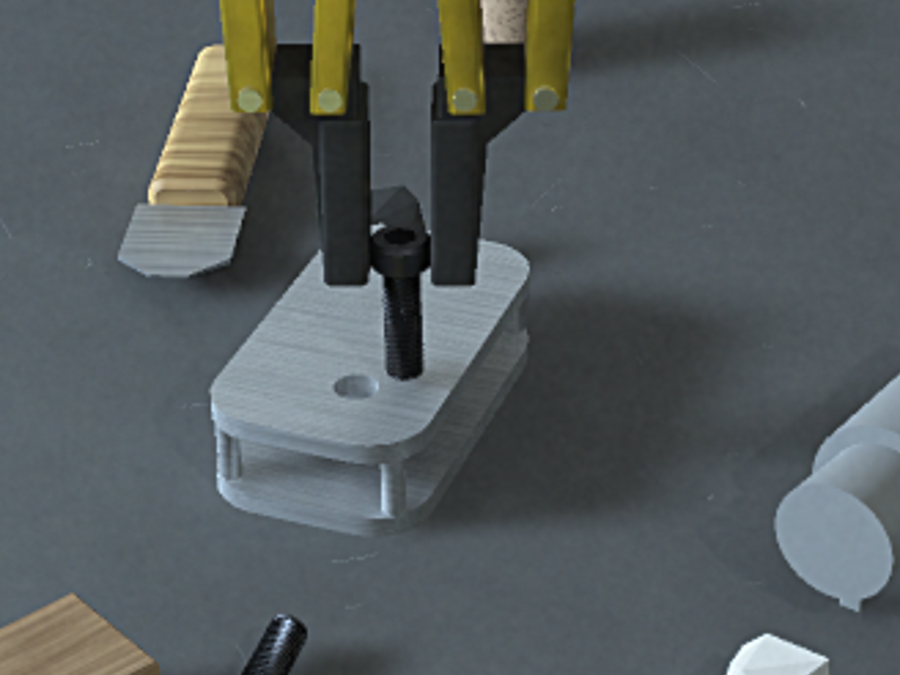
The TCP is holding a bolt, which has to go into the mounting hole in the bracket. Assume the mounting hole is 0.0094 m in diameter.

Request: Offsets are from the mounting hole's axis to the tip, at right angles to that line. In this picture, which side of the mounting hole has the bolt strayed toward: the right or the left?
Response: It has strayed toward the right.

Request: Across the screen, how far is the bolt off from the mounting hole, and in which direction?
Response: 10.2 mm to the right

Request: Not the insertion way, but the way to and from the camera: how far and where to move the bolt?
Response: 2.1 mm closer to the camera

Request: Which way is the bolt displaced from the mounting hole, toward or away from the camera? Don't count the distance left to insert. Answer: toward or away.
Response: away

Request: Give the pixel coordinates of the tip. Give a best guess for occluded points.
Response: [405, 371]

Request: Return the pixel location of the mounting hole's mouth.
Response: [356, 386]

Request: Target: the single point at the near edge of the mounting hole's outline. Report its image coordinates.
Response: [356, 399]

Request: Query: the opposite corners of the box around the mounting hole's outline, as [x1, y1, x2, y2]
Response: [333, 374, 378, 399]

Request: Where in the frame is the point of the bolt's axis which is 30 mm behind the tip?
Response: [400, 244]

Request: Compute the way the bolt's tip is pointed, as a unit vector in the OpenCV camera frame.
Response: [0.06, 0.78, 0.63]

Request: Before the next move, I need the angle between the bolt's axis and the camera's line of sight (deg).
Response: 57°

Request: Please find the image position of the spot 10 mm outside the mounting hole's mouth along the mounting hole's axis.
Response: [354, 345]

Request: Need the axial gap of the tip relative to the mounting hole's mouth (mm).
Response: 2.0 mm

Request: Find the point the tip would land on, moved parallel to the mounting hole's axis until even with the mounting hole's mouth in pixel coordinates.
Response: [405, 379]

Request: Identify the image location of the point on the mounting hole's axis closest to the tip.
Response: [355, 378]
